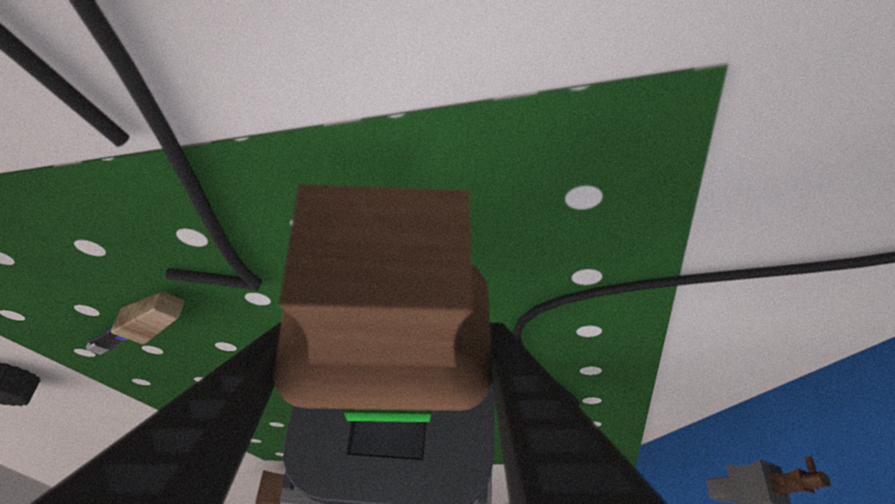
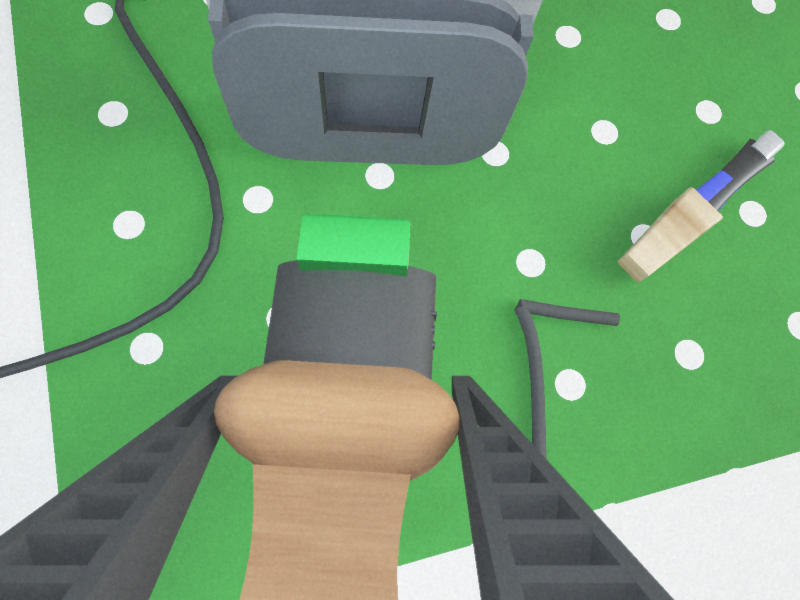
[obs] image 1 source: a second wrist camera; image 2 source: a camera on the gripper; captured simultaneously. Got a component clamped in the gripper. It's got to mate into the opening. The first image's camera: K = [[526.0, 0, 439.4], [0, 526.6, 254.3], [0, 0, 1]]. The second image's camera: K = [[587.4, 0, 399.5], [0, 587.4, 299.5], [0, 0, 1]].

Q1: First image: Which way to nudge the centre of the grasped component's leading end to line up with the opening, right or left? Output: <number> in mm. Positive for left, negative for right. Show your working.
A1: Tip at (390, 381), opening at (389, 418)
Gap along the axis ≈ 38.8 mm
Pushed straight in, it lands at (398, 416)
Its miss has a component of 9.0 px right
Scale that way ≈ 2.57 px/mm
Offset = 9.0 / 2.57 = 3.5 mm
=> 3.5

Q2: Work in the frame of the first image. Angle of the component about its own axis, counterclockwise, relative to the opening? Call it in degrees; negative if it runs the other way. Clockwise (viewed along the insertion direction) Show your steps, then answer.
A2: Across its tip, its midline runs from (353, 381) to (427, 382)
Matched to the opening, that would run from (353, 378) to (427, 385)
So it's rolled about 4° counterclockwise
=> 4

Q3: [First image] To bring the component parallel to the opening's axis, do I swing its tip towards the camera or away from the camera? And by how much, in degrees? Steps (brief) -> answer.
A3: If it were straight, the component would be seen about 21° from end-on
It's seen about 16° from end-on
Its back end leans 21 - 16 = 5° towards the camera, so its tip points away from the camera
=> 5 degrees towards
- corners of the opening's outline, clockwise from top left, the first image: (360, 382), (427, 387), (421, 457), (349, 452)
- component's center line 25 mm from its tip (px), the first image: (388, 358)
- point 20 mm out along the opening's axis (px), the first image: (385, 402)
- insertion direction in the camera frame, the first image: [0.00, 0.55, 0.83]
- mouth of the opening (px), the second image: (374, 108)
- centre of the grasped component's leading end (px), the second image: (360, 239)
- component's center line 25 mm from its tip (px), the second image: (351, 330)
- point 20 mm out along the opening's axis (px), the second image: (373, 173)
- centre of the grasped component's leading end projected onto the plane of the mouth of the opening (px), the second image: (362, 109)

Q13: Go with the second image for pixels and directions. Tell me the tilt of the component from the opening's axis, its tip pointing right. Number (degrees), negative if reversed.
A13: 4

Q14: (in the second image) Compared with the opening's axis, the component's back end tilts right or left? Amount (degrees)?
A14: 4 degrees left

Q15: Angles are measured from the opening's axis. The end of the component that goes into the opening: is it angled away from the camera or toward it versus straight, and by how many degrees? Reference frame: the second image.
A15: Away from the camera, 4°

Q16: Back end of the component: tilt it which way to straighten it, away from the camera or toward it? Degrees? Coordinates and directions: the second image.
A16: Away from the camera, 4°
